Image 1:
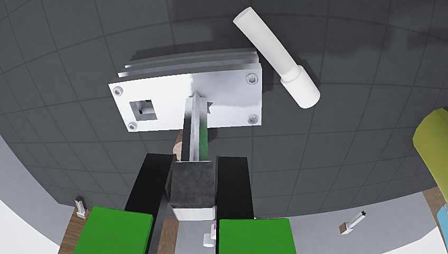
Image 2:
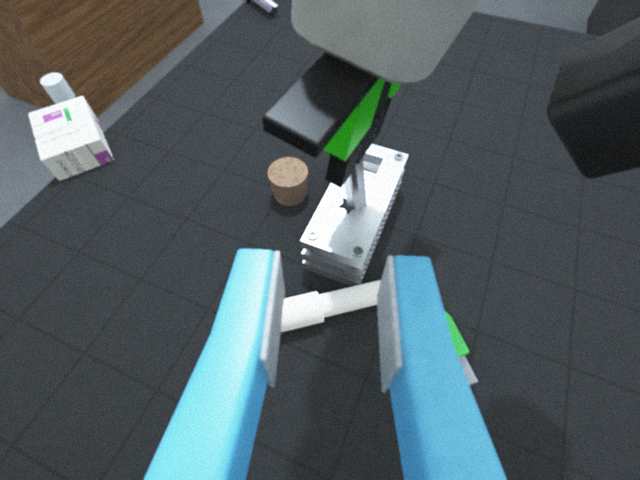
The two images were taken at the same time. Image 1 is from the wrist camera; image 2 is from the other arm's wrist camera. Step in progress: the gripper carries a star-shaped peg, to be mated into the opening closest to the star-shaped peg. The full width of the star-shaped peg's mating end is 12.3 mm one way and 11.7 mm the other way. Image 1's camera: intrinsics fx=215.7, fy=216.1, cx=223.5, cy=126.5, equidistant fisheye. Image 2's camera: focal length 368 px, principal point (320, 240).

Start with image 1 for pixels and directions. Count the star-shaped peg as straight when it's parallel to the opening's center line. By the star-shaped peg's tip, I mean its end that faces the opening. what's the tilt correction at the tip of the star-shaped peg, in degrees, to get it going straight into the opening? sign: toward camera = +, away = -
-5.8°
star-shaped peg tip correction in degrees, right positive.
6.6
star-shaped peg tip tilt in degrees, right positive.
-6.6
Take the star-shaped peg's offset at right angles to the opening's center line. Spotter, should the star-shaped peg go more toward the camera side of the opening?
No
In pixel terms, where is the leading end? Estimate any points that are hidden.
(196, 100)
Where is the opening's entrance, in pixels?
(202, 106)
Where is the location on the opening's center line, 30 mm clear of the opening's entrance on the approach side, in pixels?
(195, 141)
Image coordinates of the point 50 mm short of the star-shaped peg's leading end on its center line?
(194, 177)
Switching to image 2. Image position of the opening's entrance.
(348, 205)
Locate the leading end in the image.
(357, 203)
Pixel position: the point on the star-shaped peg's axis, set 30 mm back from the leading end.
(353, 171)
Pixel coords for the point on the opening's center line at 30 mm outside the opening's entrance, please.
(352, 171)
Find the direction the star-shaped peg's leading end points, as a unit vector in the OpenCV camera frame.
[0.16, 0.51, 0.85]
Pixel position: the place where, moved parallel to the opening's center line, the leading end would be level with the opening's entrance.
(357, 204)
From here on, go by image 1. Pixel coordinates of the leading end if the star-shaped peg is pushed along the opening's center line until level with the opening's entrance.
(196, 99)
